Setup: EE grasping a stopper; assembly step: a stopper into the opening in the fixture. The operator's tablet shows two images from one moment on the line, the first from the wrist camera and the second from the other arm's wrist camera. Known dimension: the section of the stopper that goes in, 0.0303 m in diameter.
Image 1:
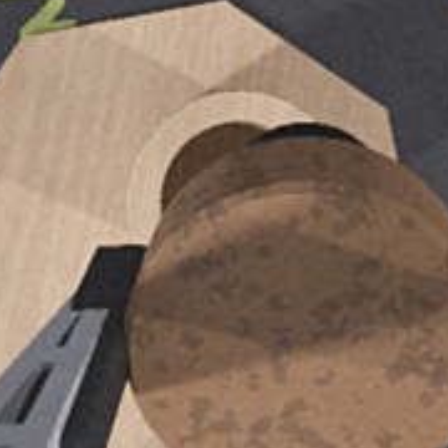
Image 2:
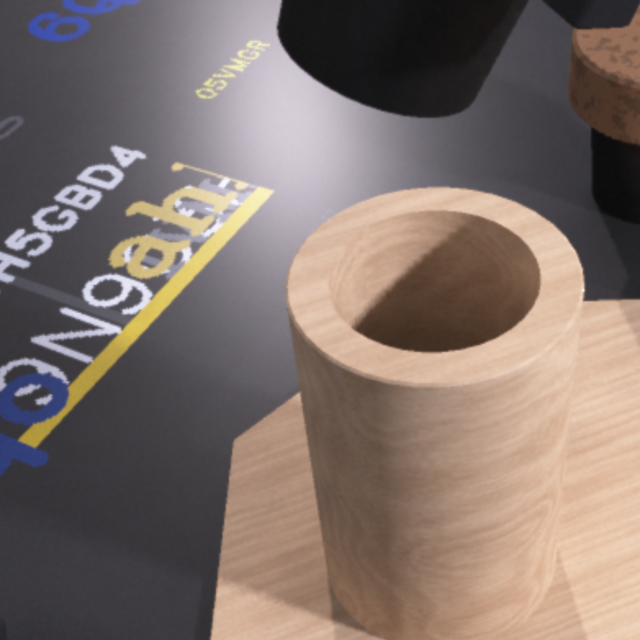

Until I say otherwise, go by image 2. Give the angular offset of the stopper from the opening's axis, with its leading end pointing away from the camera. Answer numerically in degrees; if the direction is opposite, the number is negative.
-3.3
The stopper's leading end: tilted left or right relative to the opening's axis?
left
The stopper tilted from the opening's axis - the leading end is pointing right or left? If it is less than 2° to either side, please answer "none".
left
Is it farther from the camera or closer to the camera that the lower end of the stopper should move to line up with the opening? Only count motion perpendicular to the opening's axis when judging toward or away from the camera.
closer
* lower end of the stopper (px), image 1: x=305, y=200
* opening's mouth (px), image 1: x=240, y=200
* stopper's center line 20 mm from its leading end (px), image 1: x=306, y=259
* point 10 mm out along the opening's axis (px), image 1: x=245, y=204
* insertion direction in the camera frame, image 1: [-0.16, 0.06, 0.98]
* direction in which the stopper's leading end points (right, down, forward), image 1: [0.00, -0.27, 0.96]
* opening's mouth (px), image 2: x=433, y=276
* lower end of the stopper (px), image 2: x=379, y=56
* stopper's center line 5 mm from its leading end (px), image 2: x=391, y=20
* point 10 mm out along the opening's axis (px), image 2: x=432, y=222
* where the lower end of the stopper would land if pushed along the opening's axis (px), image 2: x=391, y=257
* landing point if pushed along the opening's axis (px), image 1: x=277, y=186
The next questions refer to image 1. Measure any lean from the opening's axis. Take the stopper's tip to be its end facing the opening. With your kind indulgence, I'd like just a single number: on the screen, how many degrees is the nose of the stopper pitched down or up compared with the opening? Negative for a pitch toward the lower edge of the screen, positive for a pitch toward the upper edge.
+19.5°
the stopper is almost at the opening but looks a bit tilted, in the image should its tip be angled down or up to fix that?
its tip should be angled down.
